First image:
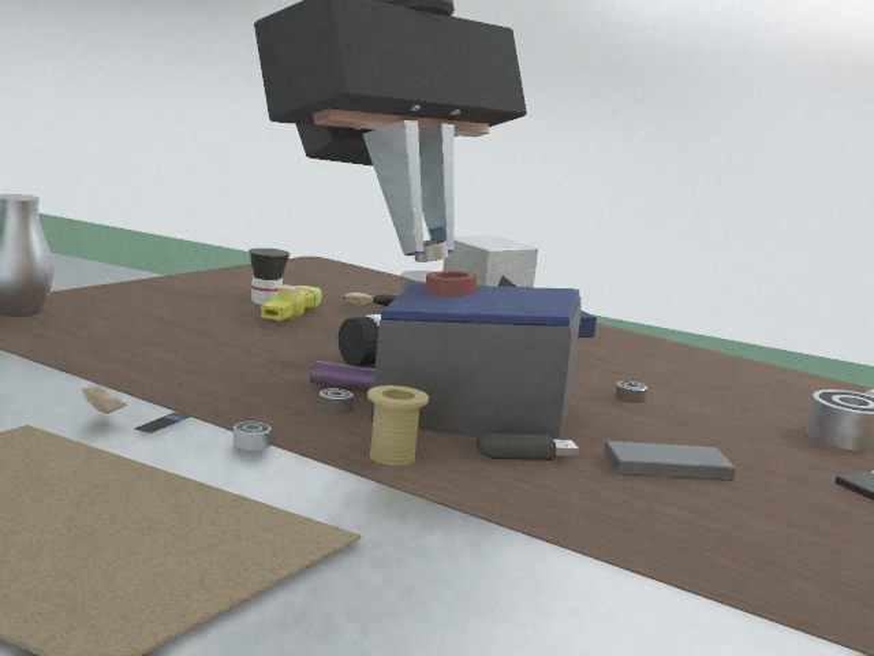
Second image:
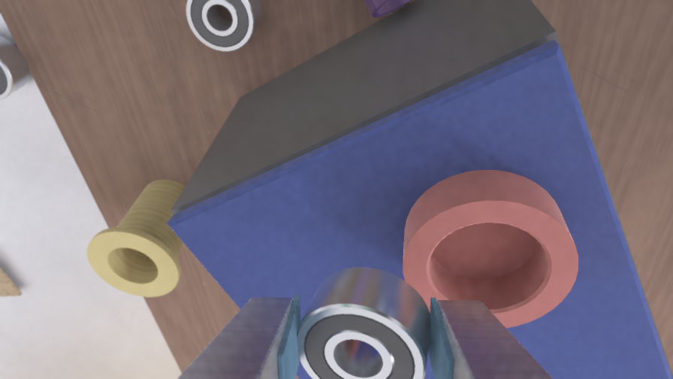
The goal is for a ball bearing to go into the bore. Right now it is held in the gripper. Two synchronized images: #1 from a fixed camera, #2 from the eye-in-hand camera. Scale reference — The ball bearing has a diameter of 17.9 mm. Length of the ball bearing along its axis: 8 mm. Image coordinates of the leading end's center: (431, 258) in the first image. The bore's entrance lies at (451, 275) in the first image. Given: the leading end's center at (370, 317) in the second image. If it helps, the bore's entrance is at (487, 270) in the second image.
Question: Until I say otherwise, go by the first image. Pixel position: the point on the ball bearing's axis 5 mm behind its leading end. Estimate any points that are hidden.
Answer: (430, 248)
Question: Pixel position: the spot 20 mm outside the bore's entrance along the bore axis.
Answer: (451, 238)
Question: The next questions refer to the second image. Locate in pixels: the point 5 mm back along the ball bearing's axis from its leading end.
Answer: (363, 341)
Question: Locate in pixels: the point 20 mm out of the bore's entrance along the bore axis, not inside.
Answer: (505, 376)
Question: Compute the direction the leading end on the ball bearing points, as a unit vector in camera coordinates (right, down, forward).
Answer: [0.27, -0.44, 0.86]
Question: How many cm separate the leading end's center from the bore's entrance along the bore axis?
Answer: 1.17 cm
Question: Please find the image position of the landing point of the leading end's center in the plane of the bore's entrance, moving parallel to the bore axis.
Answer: (376, 265)
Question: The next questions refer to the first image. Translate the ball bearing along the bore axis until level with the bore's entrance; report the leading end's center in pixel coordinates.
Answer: (431, 279)
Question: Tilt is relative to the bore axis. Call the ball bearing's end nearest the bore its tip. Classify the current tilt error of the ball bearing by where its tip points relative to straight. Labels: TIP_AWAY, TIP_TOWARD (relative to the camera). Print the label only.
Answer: TIP_AWAY
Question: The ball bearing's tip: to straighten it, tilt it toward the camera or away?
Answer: Toward, by 2°.
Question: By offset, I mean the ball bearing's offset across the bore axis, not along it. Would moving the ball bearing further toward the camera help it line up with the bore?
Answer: No
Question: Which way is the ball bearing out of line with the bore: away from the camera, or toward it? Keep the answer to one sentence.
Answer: It is out of line toward the camera.
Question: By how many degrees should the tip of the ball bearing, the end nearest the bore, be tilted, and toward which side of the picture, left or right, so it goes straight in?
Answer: 8° to the left
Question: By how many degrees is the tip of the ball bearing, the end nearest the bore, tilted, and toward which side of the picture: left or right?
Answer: 8° to the right
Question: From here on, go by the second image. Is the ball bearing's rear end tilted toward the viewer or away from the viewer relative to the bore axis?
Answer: toward
